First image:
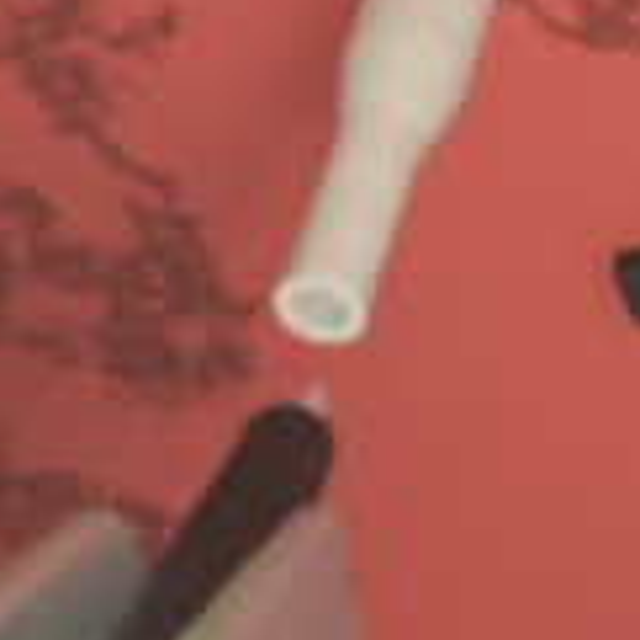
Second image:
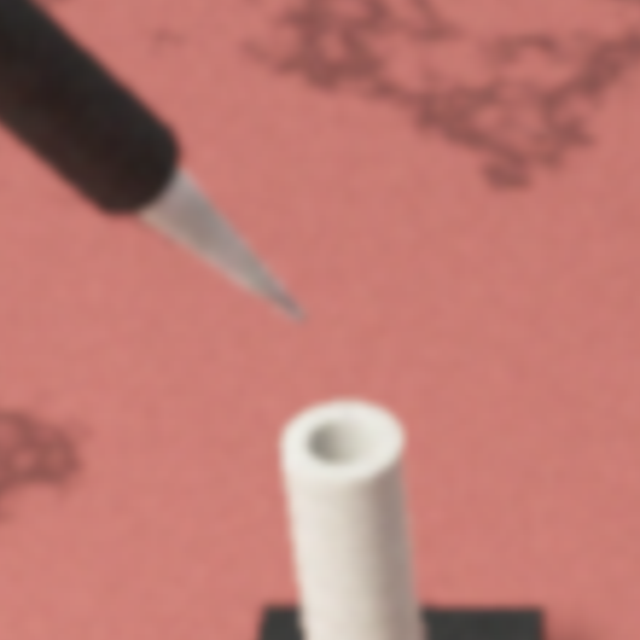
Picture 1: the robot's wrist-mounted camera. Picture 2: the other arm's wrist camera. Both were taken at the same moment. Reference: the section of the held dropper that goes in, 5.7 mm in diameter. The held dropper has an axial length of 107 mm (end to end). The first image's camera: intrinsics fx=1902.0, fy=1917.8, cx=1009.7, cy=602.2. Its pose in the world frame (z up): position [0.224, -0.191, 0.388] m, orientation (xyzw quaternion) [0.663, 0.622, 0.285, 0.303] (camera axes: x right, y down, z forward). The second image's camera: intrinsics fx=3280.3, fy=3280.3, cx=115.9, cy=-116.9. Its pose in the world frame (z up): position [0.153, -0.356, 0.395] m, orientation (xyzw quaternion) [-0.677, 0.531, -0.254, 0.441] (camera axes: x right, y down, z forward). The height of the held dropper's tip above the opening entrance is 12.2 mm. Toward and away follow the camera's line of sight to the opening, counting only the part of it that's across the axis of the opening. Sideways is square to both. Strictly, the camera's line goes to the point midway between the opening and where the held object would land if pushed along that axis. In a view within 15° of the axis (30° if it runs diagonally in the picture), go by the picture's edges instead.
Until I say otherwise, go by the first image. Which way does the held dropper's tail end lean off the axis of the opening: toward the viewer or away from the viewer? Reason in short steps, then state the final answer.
If it were straight, the held dropper would be seen about 46° from end-on
It's seen about 13° from end-on
Its tail end leans 46 - 13 = 33° toward the viewer, so its tip points away from the viewer
=> toward
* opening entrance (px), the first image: [320, 309]
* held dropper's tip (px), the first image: [321, 386]
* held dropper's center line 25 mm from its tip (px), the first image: [295, 436]
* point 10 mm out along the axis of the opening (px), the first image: [299, 367]
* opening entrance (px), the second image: [341, 441]
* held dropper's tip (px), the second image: [301, 318]
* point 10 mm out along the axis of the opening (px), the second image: [331, 349]
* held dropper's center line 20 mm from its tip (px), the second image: [190, 218]
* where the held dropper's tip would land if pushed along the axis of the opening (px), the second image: [315, 430]
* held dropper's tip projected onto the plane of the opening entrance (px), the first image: [345, 316]
